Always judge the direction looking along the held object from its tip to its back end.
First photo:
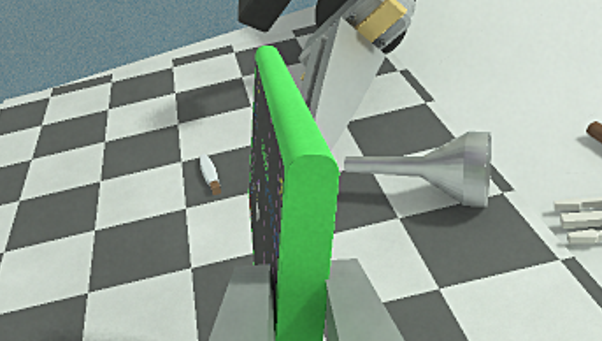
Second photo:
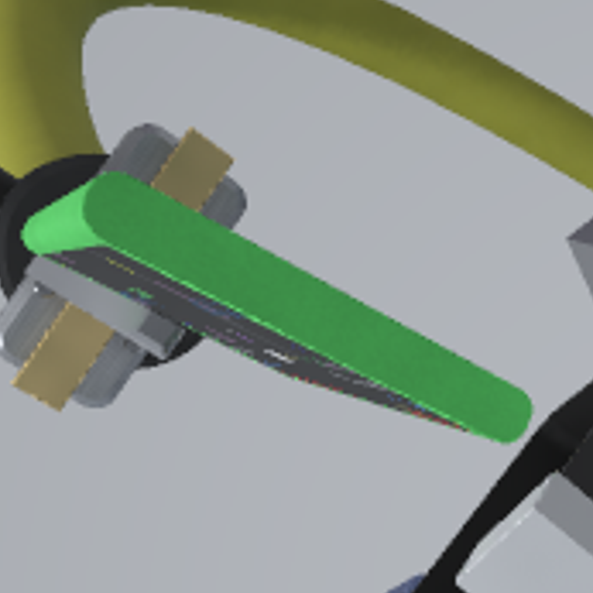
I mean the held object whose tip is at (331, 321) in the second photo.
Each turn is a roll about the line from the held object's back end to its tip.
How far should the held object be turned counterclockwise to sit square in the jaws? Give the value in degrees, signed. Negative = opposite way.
-8
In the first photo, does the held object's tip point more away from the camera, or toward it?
Away
